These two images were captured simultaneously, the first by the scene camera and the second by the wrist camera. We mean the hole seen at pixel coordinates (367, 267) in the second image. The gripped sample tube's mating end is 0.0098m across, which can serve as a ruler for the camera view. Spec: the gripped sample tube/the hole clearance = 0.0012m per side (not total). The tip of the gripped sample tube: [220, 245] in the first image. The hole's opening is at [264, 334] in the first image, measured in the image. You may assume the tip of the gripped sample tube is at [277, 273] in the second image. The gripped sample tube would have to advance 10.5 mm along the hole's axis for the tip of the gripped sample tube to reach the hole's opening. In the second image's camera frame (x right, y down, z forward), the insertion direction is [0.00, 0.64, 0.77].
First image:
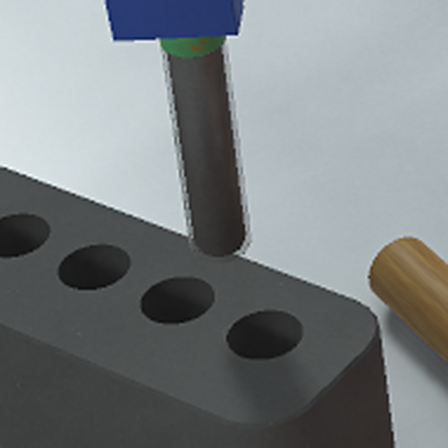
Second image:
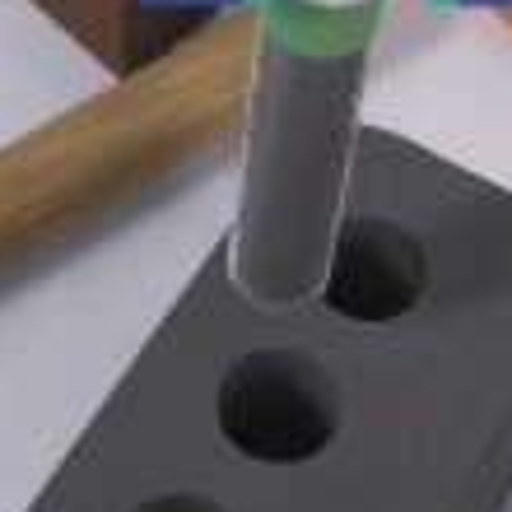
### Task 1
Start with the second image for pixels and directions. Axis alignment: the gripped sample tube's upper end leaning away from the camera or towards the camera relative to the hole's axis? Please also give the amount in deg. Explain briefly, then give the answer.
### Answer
If it were straight, the gripped sample tube would be seen about 30° from end-on
It's seen about 32° from end-on
Its upper end leans 32 - 30 = 2° away from the camera, so its tip points towards the camera
So: away, 2 degrees
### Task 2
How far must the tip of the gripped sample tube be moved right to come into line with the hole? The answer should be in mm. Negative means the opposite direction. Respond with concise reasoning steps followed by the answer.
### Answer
Tip at [277, 273], hole at [367, 267]
Gap along the axis ≈ 10.5 mm
Pushed straight in, it lands at [272, 325]
Its miss has a component of 86.6 px left
Scale that way ≈ 9.97 px/mm
Offset = 86.6 / 9.97 = 8.7 mm
So: 8.7
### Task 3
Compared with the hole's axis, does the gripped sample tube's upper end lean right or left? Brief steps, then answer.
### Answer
Tip at [277, 273]
30 mm back along its center line: [308, 84]
If it were straight, that would be at [295, 94]
The difference has a component of 11.3 px right
At about 11.88 px/mm, that's 11.3 / 11.88 = 1.0 mm
Its upper end leans asin(1.0 / 30) = 2° that way, so its tip points left
So: right
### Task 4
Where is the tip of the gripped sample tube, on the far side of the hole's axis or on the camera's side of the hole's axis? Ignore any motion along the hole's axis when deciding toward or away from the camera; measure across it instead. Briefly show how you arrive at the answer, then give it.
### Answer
The second image: tip at [277, 273], hole at [367, 267]
The first image: tip at [220, 245], hole at [264, 334]
Let g be the gap along the axis, d the offset away from the second image's camera, and s the offset to the right in the second image
s ≈ -8.7 mm
In the second image it looks -2.1 mm out along the axis: 0.5 g + 0.86 d + 0.04 s = -2.1
In the first image it looks 15.1 mm out along the axis: 0.78 g - 0.22 d - 0.59 s = 15.1
Solving: g = 10.5 mm, d = -8.1 mm
So: camera's side
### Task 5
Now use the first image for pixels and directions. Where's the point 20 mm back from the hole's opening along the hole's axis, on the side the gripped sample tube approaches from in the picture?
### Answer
[248, 233]
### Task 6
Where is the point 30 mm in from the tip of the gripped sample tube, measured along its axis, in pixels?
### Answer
[200, 92]
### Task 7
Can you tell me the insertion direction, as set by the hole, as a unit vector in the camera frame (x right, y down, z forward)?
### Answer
[0.13, 0.78, 0.61]
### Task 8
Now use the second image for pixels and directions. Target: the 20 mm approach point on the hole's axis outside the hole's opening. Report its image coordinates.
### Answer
[385, 160]
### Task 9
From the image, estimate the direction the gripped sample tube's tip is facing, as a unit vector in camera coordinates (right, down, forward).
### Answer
[-0.04, 0.67, 0.74]
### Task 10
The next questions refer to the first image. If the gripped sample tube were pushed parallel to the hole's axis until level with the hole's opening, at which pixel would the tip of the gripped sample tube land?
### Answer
[229, 296]
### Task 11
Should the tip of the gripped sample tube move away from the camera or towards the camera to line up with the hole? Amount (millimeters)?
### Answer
towards, 11.0 mm
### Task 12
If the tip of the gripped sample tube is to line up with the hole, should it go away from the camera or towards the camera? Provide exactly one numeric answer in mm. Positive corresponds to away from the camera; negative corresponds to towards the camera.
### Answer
-11.0
